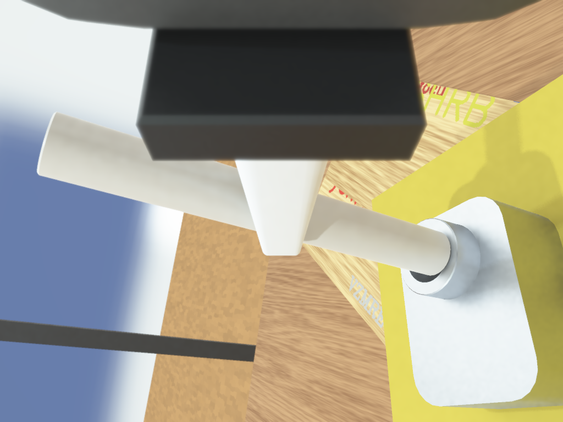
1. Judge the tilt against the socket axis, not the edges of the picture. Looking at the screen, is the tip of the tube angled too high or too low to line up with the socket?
Too low

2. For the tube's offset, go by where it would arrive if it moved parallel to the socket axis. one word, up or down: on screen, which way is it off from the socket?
up

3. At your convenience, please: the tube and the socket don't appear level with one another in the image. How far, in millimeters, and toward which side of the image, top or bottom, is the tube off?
Toward the top, 1.6 mm

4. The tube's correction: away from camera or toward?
Away from the camera.
